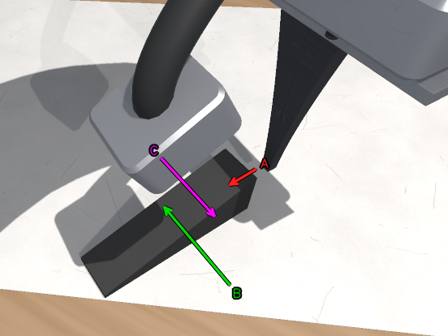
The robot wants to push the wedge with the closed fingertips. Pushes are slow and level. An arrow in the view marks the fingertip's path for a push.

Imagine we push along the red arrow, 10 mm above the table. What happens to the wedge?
It slides along with almost no turn.
